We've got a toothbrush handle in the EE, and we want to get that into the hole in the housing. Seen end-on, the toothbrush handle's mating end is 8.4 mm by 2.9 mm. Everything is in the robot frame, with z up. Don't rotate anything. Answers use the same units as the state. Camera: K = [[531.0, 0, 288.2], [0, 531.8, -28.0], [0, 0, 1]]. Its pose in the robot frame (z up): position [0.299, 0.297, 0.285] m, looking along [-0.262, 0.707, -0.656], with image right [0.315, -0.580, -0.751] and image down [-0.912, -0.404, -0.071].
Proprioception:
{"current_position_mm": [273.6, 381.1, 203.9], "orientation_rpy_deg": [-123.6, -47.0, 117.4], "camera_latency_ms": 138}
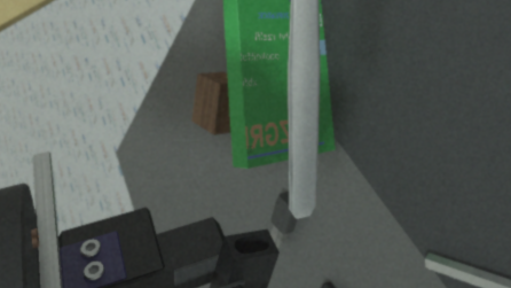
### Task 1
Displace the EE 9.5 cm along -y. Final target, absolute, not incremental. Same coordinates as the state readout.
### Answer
[273.6, 286.1, 203.9]
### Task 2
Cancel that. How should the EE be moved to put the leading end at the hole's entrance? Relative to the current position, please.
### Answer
[-12.1, 4.7, 11.6]
